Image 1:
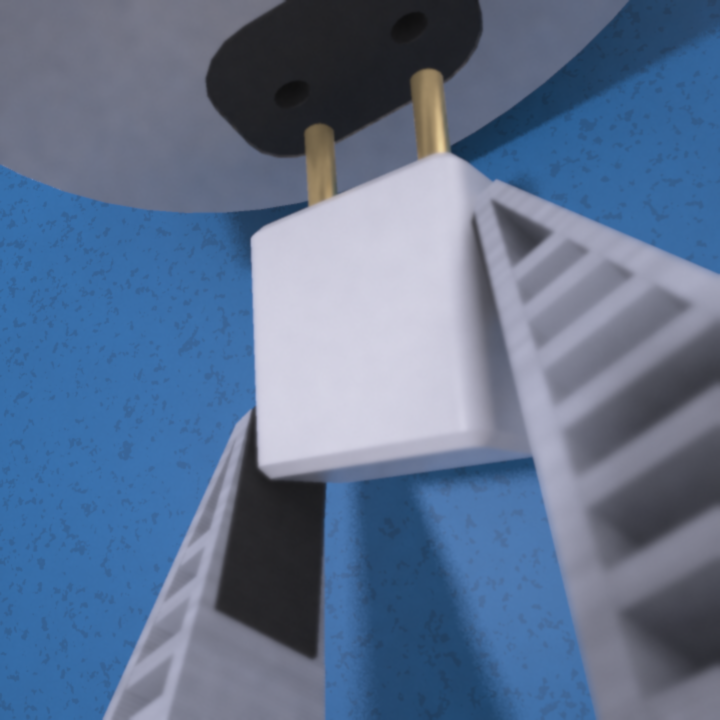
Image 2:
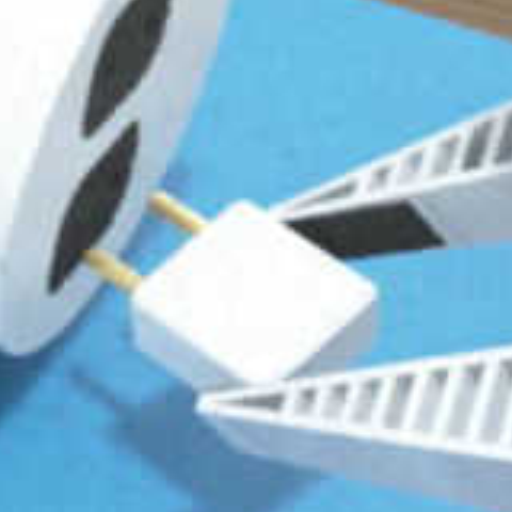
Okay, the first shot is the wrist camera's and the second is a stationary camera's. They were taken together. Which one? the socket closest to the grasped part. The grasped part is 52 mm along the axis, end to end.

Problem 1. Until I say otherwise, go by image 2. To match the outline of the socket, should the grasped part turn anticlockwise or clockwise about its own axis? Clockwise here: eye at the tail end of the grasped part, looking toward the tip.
Clockwise
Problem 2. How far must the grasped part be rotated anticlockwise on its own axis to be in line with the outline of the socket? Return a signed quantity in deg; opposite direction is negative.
-18
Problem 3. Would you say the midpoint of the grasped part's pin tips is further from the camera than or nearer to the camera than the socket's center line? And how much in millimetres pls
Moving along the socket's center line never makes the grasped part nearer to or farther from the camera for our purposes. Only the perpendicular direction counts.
1.3 mm further
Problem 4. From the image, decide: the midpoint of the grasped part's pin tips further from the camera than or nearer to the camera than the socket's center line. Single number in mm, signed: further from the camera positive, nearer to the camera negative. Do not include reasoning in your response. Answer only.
1.3
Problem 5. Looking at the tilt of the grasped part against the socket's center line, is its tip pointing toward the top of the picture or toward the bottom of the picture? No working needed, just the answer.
Up
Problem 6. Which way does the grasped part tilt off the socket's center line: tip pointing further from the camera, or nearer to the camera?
Further
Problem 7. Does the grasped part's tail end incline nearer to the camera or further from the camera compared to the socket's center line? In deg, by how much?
13° nearer
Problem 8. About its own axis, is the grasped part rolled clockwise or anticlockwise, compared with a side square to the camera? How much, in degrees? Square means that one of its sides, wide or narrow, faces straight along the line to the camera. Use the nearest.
28° clockwise
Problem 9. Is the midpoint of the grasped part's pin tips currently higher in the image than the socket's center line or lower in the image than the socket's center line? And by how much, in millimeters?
1.5 mm lower
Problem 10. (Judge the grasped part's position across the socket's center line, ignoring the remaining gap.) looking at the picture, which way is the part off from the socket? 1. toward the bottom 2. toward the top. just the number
1
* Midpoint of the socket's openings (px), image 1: (350, 62)
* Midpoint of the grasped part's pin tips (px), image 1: (369, 104)
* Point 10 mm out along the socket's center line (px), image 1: (374, 116)
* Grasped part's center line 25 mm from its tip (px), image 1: (382, 267)
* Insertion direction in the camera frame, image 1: [-0.34, -0.88, 0.32]
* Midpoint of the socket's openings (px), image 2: (94, 207)
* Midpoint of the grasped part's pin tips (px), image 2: (121, 226)
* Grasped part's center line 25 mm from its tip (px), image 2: (216, 291)
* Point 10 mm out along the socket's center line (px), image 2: (139, 226)
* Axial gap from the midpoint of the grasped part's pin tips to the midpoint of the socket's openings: 6.5 mm
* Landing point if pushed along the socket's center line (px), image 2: (93, 214)
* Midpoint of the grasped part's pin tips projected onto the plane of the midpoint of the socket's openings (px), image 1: (354, 70)
